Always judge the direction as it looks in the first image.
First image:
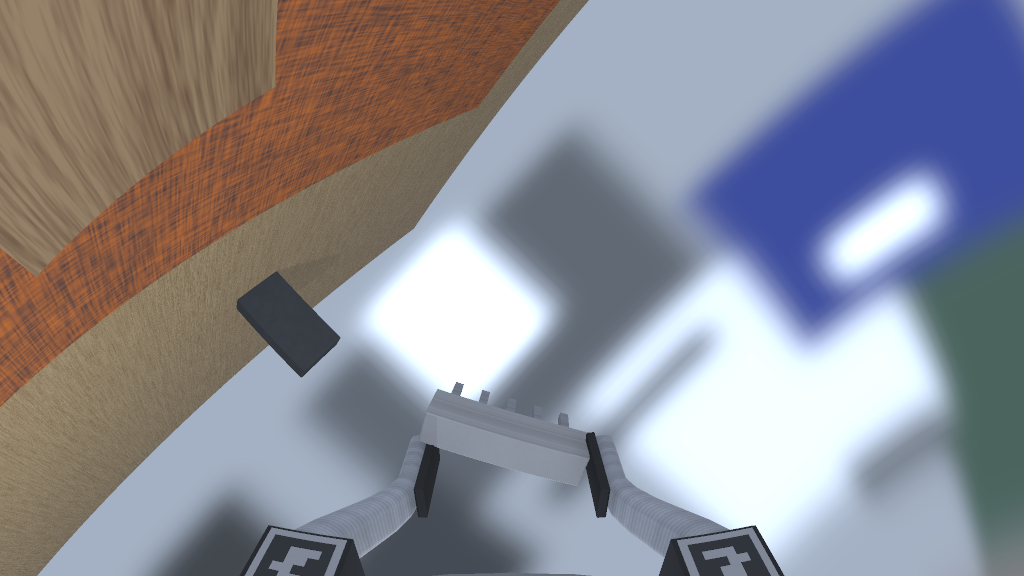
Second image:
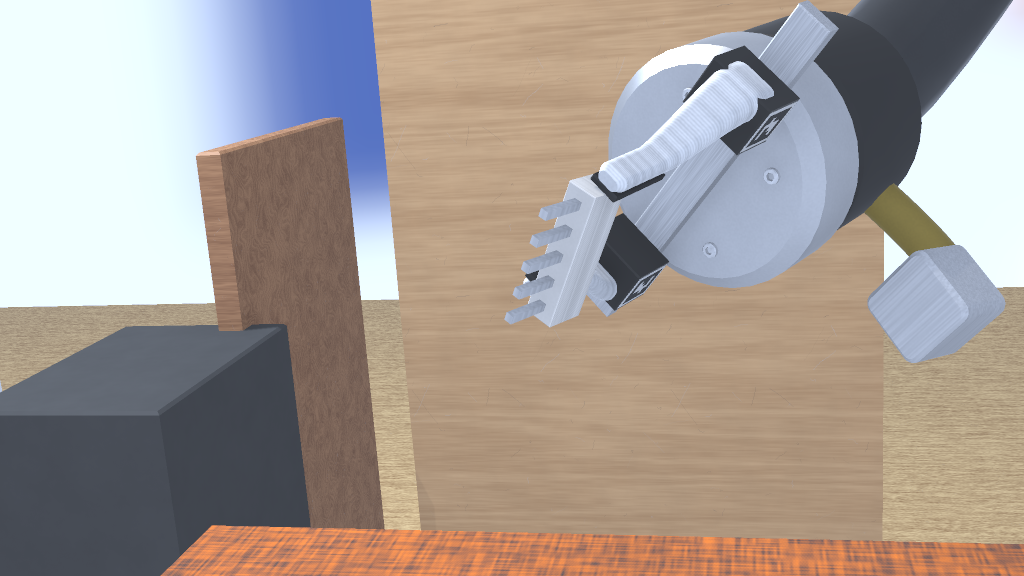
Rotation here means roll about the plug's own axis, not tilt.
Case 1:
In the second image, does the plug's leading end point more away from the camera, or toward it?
Toward
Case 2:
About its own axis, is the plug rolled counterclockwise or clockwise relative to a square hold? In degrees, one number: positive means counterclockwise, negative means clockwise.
-16.5
